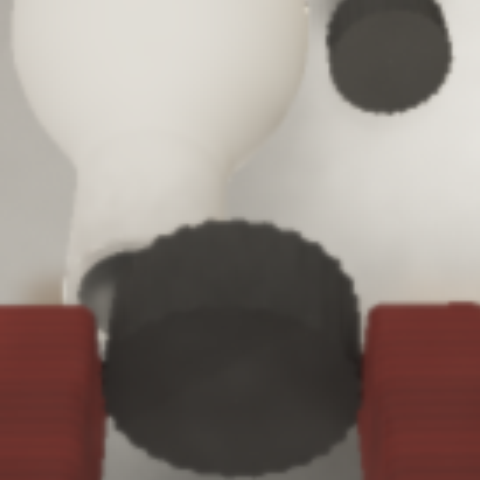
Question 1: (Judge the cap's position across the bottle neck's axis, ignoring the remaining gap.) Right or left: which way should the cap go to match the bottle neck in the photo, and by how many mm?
Left, 9.4 mm
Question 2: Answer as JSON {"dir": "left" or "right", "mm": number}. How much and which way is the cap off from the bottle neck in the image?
{"dir": "right", "mm": 9.4}
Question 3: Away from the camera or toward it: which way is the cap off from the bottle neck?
toward
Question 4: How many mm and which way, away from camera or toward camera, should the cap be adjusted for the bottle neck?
6.3 mm away from the camera.
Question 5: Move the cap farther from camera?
Yes
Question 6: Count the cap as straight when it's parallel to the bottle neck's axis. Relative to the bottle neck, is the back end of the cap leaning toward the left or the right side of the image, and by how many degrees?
Toward the left side, 3 degrees
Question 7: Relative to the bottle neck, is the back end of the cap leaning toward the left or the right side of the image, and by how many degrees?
Toward the left side, 3 degrees
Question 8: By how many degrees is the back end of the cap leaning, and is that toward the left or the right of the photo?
3°, toward the left.
